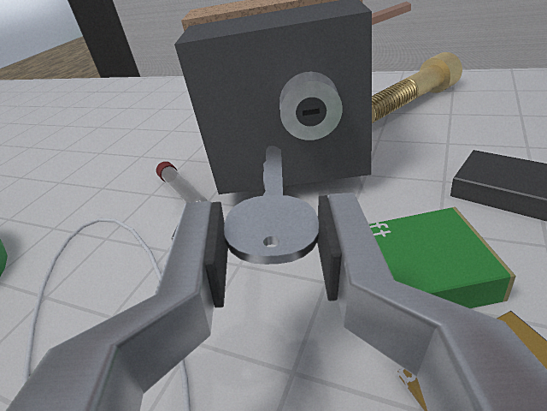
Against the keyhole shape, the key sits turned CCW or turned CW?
CW
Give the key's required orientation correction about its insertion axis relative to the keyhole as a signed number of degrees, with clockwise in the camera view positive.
-6.3°
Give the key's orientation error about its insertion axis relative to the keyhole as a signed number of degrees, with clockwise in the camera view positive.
6.3°
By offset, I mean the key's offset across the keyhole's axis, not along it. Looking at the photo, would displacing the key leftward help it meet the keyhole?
No
